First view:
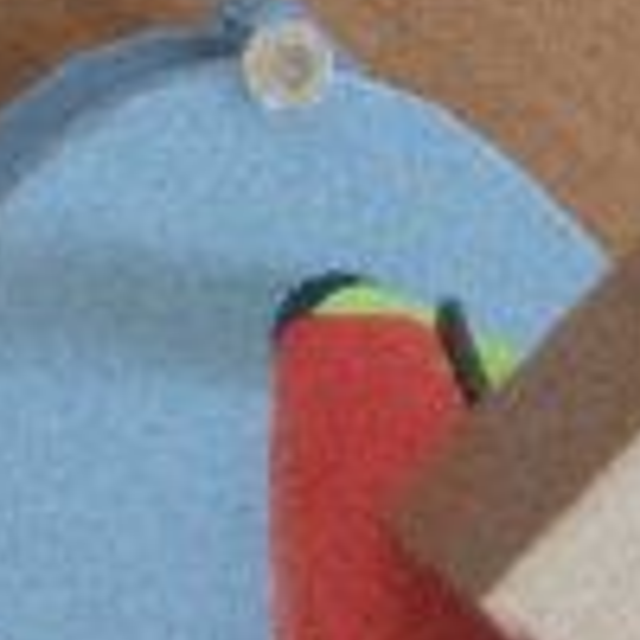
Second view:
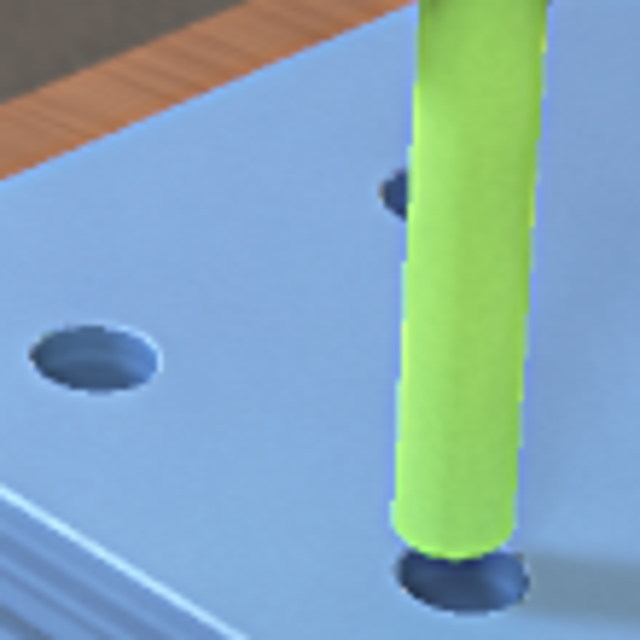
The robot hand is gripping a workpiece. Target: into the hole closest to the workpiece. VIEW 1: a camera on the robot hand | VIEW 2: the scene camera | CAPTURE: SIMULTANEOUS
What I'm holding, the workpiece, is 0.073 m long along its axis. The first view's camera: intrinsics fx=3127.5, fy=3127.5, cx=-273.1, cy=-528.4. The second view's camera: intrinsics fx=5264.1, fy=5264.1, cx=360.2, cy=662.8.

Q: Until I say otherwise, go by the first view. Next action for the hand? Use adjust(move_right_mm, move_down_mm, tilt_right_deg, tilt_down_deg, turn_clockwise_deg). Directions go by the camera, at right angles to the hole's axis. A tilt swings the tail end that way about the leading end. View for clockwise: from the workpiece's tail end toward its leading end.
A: adjust(-0.8, 0.1, -2, 2, 0)
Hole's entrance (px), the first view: (339,341)
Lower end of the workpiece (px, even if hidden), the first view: (362,347)
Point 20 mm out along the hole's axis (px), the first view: (402,403)
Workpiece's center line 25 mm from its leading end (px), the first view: (468,409)
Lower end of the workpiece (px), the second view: (453,531)
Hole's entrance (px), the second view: (463,573)
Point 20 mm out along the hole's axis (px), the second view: (493,267)
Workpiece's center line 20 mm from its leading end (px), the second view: (470,228)
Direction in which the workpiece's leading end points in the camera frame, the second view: [-0.04, 0.80, 0.60]
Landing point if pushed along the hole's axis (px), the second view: (448,574)
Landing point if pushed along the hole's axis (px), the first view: (353,339)
